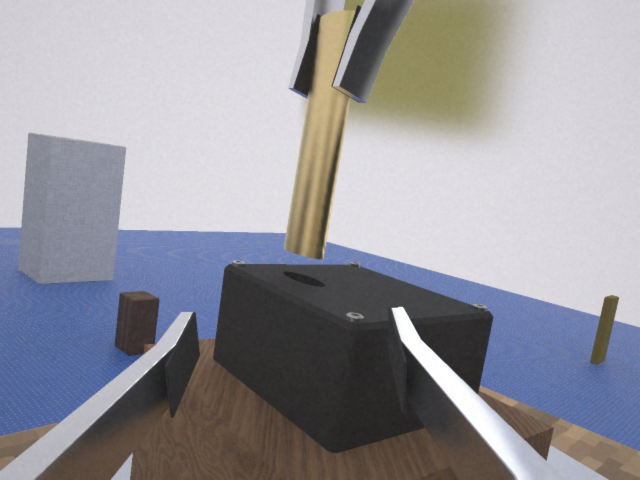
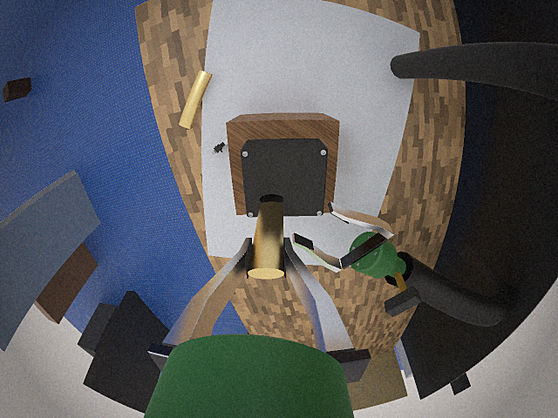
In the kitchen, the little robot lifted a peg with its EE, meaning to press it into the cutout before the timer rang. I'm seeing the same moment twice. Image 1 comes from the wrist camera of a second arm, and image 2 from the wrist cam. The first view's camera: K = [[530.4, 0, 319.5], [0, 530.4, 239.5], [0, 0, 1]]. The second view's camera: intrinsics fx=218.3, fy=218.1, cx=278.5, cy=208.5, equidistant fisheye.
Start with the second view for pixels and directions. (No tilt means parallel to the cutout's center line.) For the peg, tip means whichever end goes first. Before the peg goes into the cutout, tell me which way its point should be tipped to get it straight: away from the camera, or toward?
Toward

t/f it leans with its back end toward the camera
true

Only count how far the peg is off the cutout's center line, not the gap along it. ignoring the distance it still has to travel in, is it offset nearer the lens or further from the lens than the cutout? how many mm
further from the lens, 2.4 mm

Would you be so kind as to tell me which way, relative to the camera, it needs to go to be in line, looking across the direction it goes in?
Toward the camera

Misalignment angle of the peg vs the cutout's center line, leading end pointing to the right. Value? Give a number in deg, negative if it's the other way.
+1

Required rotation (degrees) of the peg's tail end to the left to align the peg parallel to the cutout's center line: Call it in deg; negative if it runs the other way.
-1
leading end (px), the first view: (303, 253)
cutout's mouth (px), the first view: (303, 278)
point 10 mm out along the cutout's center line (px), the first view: (306, 257)
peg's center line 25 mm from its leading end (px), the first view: (311, 198)
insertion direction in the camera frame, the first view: [-0.15, 0.98, 0.13]
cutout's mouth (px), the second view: (271, 199)
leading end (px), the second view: (271, 206)
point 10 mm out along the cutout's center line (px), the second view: (271, 203)
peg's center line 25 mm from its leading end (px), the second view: (270, 217)
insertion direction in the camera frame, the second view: [0.00, -0.50, 0.87]
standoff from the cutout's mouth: 11.8 mm
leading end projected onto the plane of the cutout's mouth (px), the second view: (271, 201)
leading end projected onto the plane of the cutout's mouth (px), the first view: (299, 278)

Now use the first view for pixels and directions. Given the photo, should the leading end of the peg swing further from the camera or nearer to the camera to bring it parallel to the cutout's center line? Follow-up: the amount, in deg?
further, 2°

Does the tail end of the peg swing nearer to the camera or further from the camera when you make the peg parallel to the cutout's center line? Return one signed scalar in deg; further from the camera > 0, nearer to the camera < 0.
-2
